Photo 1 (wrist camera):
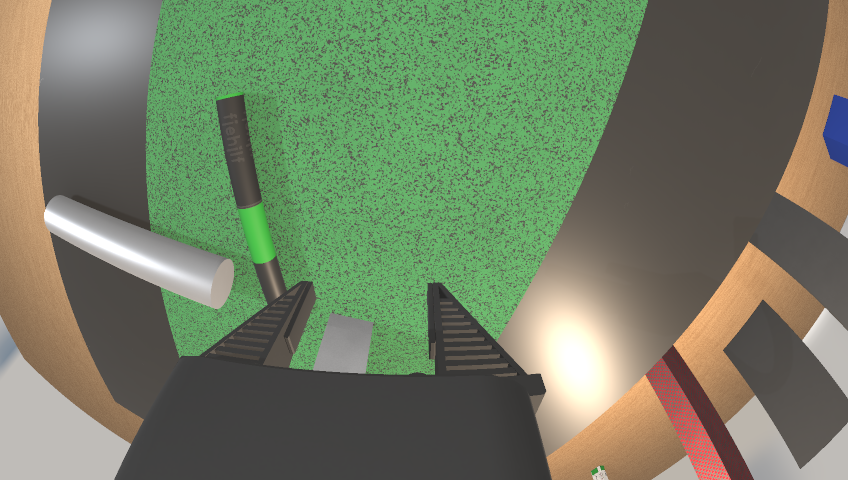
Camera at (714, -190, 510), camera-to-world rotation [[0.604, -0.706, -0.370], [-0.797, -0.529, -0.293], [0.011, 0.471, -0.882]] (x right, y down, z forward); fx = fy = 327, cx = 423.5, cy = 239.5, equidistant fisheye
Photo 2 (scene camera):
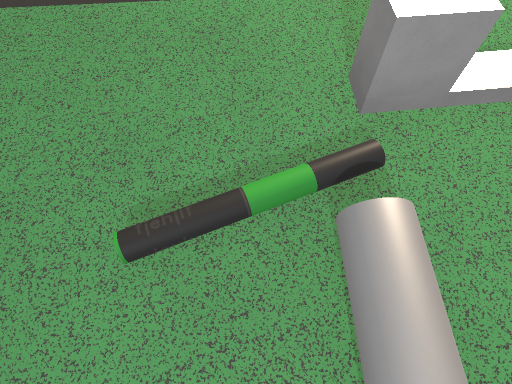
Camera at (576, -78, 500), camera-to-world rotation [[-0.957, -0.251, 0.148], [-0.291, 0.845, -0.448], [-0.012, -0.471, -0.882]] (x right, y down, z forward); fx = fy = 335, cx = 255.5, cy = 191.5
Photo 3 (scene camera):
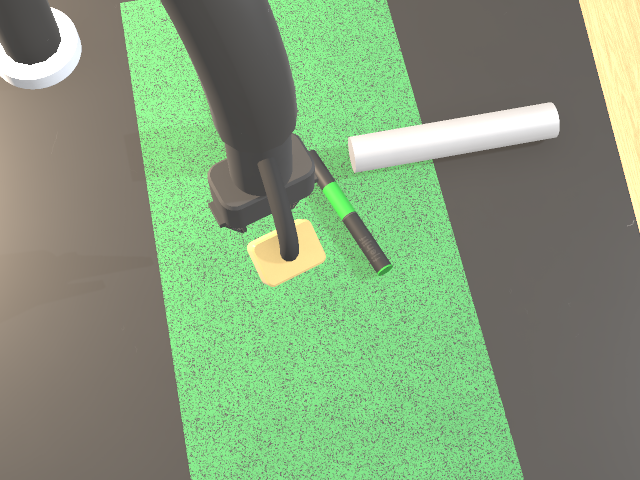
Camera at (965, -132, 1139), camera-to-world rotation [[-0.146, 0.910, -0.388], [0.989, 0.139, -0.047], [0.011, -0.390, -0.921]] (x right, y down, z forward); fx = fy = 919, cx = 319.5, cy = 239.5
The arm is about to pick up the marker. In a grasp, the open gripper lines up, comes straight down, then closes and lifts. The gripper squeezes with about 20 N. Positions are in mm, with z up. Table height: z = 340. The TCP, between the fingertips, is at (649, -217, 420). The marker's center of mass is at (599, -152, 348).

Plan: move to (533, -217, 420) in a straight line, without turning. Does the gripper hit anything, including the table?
No.
